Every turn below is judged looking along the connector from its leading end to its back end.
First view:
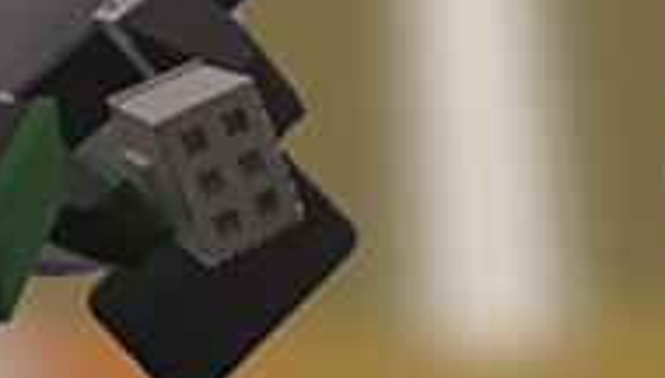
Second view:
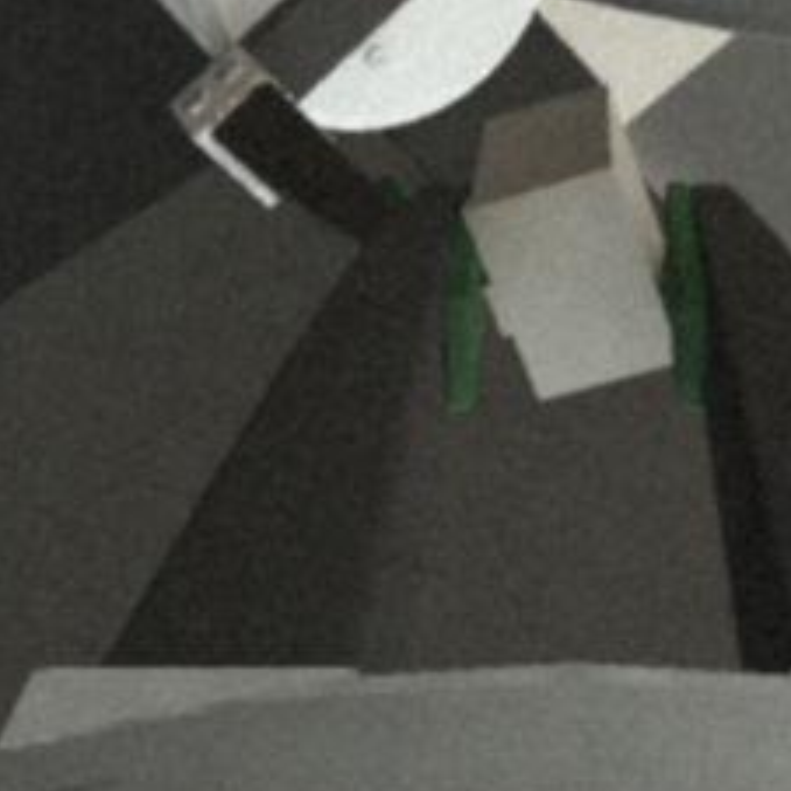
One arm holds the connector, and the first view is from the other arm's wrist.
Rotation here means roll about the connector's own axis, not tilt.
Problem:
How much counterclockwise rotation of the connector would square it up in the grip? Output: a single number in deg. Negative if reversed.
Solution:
+19
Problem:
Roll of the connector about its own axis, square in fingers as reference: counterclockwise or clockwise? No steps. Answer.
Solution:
clockwise
